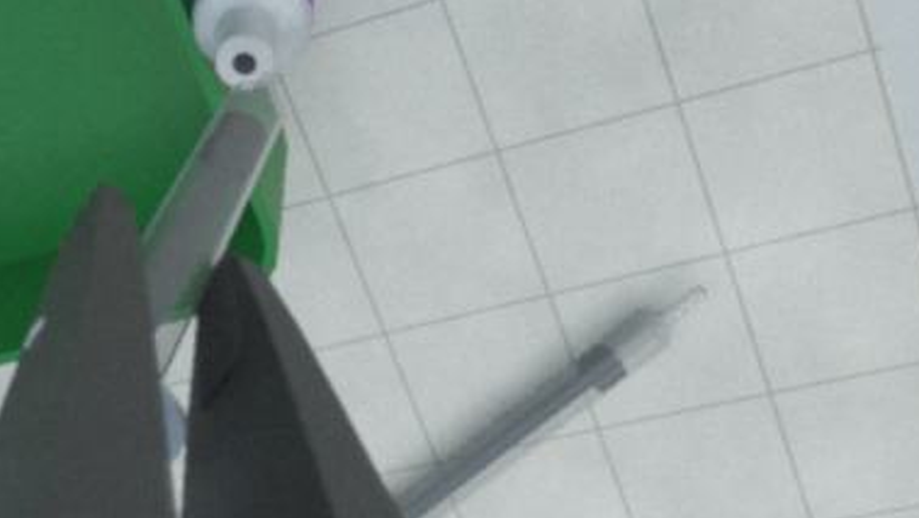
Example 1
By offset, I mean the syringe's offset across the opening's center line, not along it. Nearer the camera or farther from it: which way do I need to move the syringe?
Farther from it.
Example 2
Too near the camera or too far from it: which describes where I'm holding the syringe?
Too near the camera.
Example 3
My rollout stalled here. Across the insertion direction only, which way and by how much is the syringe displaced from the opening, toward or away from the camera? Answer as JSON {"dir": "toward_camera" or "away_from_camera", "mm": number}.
{"dir": "toward_camera", "mm": 1.3}
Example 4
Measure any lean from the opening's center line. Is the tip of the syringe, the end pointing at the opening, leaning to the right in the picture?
Yes
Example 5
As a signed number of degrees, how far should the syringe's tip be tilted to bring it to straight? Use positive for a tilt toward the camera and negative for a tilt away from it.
+5°
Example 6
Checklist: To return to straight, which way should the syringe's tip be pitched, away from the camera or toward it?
The tip should be pitched 5° toward the camera.
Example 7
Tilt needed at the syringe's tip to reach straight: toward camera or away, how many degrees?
Toward, 5°
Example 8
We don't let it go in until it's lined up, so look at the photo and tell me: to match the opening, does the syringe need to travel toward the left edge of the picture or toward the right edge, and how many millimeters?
Toward the left edge, 4.4 mm
